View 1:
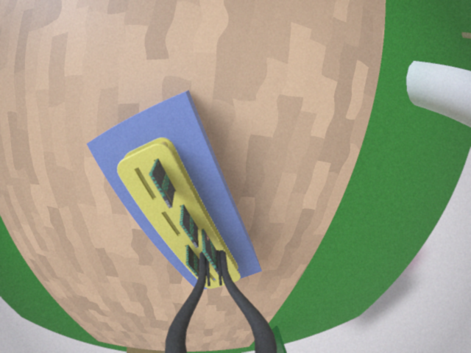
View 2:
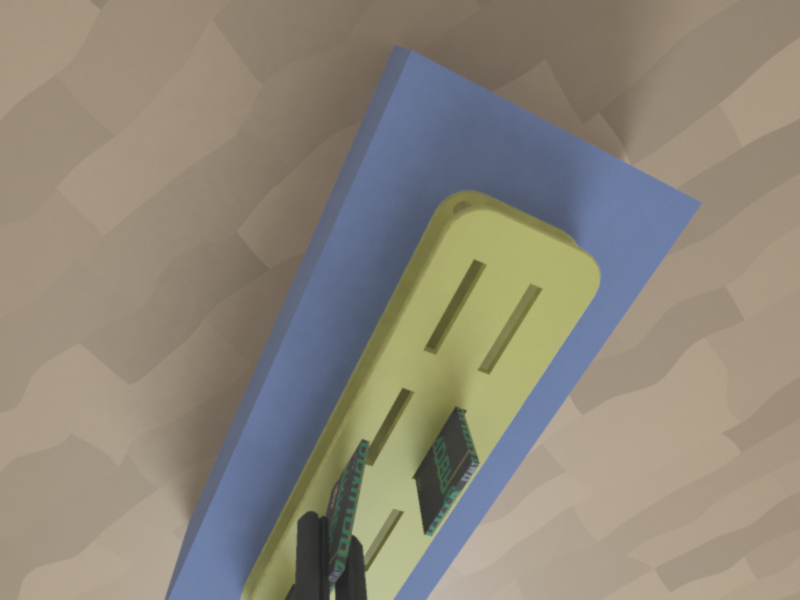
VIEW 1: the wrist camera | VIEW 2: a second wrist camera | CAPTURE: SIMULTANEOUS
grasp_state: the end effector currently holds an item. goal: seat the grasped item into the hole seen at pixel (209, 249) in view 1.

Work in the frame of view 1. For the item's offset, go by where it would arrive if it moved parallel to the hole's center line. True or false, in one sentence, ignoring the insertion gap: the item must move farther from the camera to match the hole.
True, it must move farther from the camera.
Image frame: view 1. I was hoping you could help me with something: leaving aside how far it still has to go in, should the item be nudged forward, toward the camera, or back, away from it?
back
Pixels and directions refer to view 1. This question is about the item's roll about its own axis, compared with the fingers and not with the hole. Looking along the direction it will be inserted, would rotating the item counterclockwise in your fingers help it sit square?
No
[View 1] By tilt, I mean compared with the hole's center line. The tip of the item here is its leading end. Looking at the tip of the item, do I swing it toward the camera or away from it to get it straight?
Toward
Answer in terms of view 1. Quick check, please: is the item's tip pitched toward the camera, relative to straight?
No
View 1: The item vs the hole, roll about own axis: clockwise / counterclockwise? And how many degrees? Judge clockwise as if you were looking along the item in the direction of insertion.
counterclockwise, 3 degrees
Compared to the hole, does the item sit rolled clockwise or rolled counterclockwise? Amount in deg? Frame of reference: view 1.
counterclockwise, 3 degrees
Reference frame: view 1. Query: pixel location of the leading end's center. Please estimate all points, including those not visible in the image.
(209, 241)
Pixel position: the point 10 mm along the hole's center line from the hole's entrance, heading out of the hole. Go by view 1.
(210, 258)
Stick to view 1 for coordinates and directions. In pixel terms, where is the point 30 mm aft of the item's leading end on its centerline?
(212, 263)
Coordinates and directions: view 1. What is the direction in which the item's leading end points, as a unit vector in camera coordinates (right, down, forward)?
[-0.18, -0.18, 0.97]
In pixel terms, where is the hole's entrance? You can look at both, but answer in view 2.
(386, 428)
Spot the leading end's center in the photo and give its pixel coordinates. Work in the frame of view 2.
(350, 466)
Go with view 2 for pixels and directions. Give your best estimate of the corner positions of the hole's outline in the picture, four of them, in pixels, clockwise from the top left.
(402, 387), (414, 391), (372, 466), (360, 462)
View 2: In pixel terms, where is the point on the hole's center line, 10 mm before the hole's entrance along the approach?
(389, 455)
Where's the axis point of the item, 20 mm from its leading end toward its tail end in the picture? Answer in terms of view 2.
(333, 540)
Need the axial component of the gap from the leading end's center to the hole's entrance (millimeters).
3 mm
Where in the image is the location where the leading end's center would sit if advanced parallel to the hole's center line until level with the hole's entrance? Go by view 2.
(349, 457)
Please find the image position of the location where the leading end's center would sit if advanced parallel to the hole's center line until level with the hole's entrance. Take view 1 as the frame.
(209, 238)
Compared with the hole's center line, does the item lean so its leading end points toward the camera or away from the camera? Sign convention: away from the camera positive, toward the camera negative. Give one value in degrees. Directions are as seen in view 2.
-11
